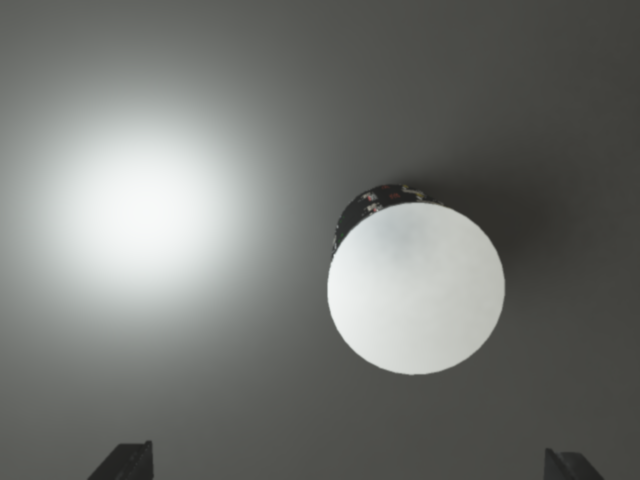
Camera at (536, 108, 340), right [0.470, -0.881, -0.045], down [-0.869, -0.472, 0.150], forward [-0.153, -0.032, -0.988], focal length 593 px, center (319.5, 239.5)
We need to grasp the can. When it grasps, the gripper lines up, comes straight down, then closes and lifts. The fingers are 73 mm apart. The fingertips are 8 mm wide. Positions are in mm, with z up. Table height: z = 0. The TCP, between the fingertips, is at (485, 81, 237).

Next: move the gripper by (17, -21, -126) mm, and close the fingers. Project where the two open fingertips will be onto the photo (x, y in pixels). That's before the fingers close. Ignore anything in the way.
(321, 285) and (508, 287)

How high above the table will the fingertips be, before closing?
111 mm

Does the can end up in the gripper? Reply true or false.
true

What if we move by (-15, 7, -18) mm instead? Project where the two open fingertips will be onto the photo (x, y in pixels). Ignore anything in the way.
(122, 455) and (450, 462)

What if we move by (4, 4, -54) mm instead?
(208, 341) and (473, 344)
